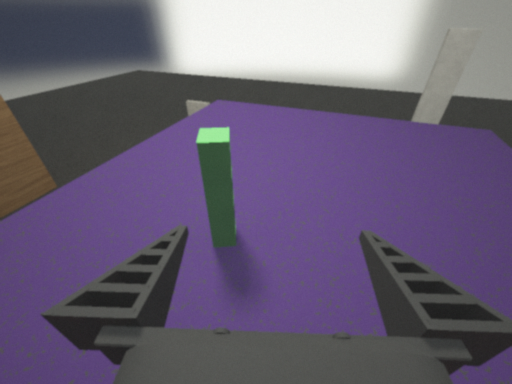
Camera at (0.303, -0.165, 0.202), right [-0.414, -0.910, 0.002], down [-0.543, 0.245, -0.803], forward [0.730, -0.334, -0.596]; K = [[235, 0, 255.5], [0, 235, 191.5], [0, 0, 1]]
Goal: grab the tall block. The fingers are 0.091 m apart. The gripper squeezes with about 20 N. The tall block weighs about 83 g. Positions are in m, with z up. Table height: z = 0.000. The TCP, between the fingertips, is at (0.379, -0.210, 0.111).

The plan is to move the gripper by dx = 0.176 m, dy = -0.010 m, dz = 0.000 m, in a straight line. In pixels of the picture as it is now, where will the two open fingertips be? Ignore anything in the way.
(164, 120) and (247, 122)

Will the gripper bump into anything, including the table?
Yes.
